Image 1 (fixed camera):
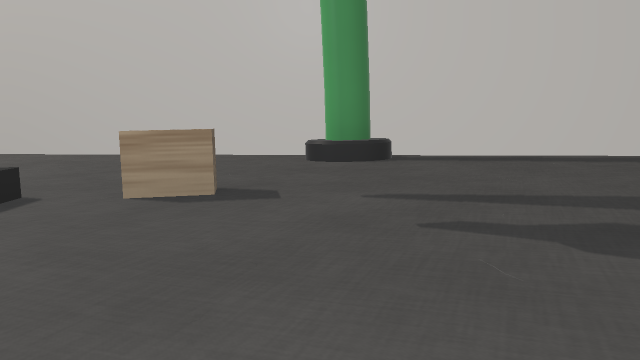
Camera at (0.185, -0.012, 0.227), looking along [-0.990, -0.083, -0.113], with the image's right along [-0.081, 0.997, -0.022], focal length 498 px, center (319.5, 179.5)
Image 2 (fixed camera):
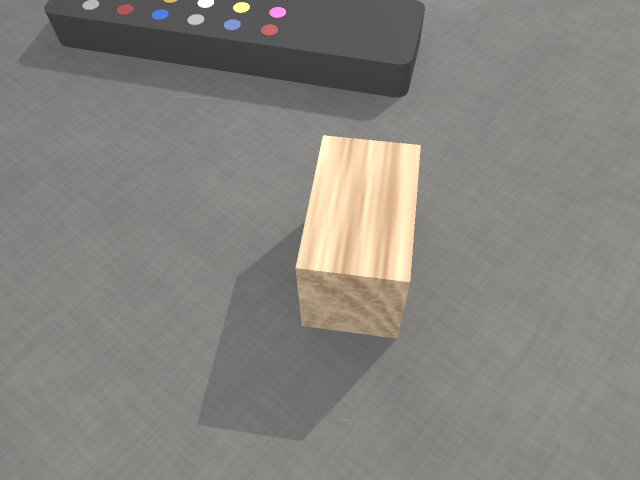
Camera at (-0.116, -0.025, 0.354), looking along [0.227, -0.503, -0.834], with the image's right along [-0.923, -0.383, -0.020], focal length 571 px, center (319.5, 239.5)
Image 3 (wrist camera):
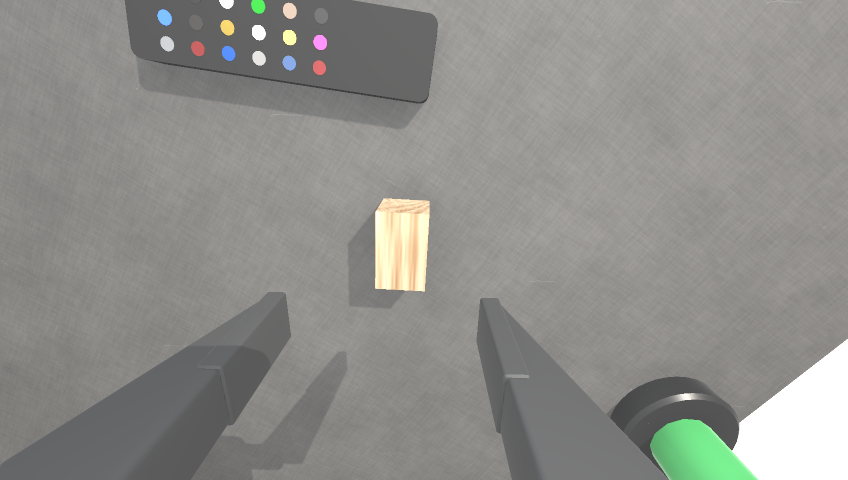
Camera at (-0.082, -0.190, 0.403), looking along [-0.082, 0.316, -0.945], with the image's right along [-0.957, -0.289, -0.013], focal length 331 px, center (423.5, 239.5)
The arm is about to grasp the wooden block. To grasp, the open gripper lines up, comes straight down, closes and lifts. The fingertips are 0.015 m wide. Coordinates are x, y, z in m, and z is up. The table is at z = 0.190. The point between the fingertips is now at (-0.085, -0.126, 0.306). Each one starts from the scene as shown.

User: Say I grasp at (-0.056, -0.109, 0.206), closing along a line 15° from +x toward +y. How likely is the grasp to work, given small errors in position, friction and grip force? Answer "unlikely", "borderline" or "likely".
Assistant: unlikely

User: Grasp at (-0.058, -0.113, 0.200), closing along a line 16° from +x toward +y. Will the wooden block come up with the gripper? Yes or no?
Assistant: No

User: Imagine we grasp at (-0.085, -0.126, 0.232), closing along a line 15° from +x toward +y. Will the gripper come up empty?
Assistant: Yes.

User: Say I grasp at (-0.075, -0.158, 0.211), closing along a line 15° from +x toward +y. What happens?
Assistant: The fingers miss it, and close on air.

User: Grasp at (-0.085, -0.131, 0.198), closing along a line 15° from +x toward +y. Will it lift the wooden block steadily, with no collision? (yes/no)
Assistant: yes

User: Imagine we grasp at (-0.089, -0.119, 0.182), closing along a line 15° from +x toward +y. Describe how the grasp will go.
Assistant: A finger hits the table on the way in.
